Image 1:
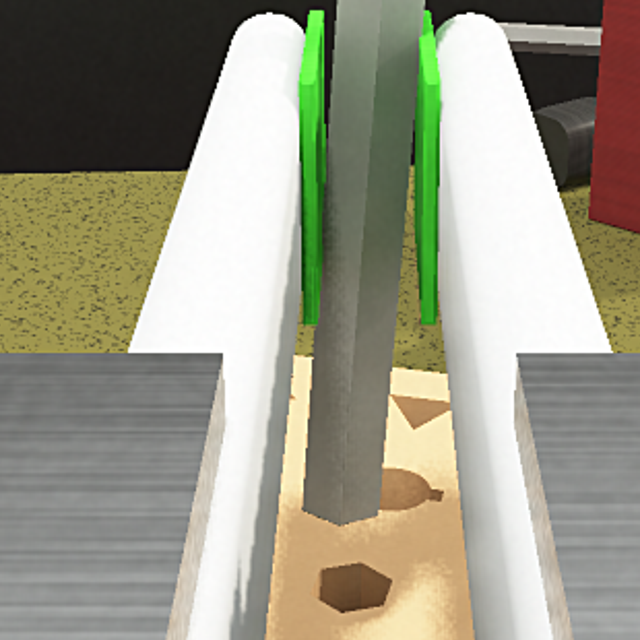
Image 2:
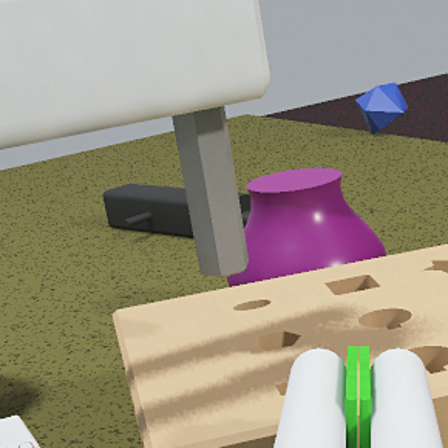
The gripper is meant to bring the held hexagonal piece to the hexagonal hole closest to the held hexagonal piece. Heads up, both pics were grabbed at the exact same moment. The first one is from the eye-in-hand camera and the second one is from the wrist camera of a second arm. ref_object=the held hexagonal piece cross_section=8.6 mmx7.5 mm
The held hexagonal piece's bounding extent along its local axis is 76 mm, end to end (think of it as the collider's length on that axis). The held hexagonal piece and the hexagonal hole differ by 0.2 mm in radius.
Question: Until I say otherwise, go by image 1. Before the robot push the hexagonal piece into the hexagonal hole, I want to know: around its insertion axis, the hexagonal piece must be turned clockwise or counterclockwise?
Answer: Clockwise
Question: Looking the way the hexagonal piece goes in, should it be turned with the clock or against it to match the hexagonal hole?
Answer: With it
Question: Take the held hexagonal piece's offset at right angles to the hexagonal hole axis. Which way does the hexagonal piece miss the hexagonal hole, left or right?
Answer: left
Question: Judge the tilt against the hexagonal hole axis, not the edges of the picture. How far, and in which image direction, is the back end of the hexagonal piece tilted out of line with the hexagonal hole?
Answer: 3° to the right
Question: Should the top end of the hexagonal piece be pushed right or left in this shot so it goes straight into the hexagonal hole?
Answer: Left.
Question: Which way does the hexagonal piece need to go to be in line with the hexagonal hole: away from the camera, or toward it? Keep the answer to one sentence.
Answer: It needs to go away from the camera.
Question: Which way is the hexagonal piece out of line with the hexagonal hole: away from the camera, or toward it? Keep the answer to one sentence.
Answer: It is out of line toward the camera.
